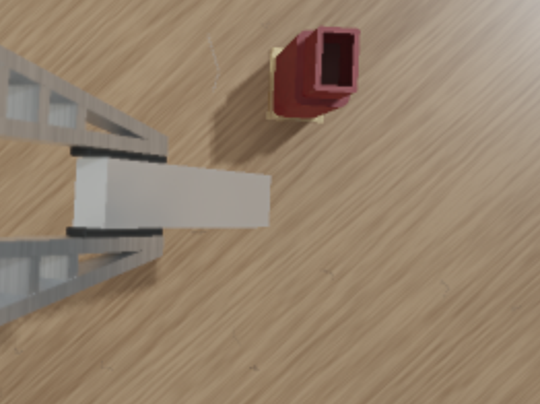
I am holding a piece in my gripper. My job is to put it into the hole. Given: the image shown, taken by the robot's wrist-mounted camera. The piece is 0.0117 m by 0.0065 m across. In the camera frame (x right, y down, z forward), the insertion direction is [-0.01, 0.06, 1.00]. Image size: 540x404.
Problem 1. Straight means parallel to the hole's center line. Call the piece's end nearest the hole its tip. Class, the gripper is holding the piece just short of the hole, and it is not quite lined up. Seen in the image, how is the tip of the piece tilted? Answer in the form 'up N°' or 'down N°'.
down 2°
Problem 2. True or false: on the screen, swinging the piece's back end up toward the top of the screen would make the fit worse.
True
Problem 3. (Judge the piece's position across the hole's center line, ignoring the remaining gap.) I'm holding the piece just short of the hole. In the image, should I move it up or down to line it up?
up
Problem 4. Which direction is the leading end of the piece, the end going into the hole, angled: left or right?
right
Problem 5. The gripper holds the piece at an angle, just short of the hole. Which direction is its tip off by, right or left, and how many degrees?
Right, 33 degrees
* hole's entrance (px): [337, 59]
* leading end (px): [256, 200]
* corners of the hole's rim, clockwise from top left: [323, 31], [354, 33], [351, 86], [320, 85]
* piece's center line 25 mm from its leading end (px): [204, 198]
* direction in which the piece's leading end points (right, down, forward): [0.54, 0.08, 0.84]
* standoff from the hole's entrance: 5.6 mm
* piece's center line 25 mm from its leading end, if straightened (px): [274, 201]
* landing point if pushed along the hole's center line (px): [253, 200]
